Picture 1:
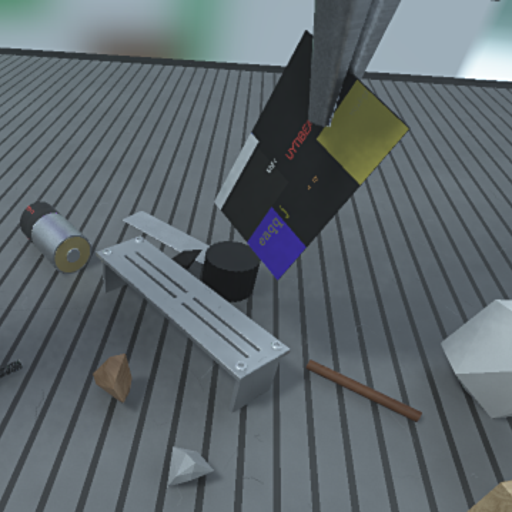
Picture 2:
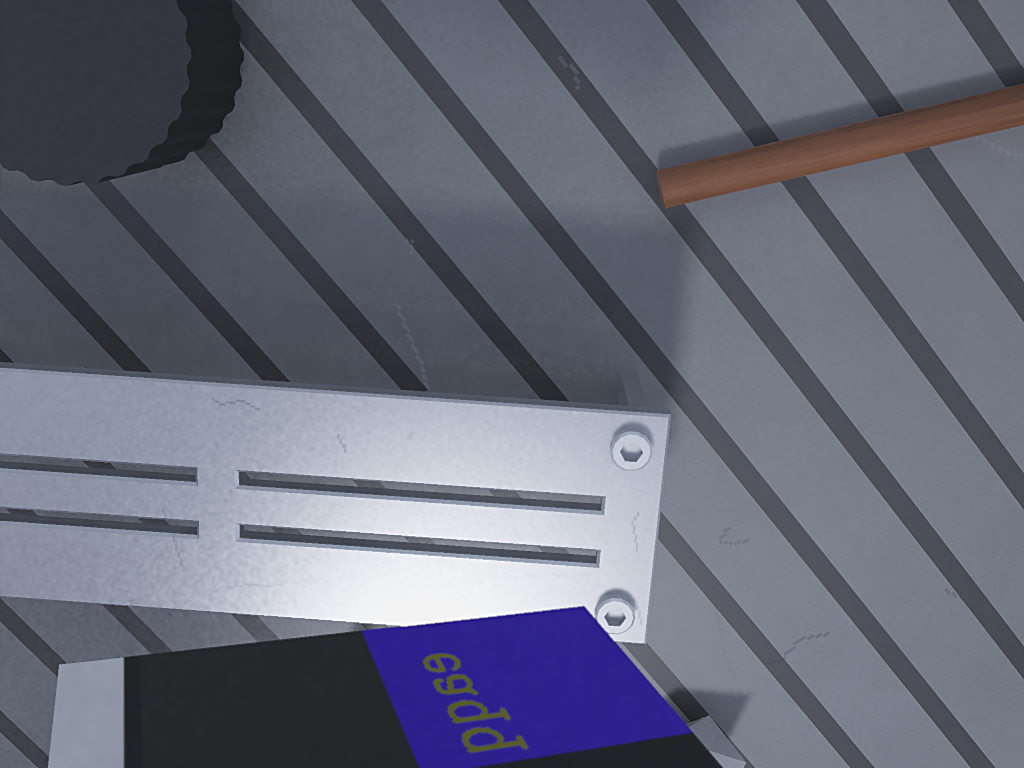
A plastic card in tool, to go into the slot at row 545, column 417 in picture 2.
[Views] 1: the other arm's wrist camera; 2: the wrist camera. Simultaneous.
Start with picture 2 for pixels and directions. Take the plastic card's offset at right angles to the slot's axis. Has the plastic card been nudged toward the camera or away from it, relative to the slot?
Toward it
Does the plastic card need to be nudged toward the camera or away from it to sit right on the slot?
Away from it
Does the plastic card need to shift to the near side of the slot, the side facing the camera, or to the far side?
far
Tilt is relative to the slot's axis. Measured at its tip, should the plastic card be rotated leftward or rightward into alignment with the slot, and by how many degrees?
Rightward, 20.2°
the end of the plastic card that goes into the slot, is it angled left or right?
left
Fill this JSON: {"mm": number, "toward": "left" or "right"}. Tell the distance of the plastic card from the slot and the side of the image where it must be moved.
{"mm": 5.3, "toward": "right"}
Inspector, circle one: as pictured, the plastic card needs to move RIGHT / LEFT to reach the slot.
Right
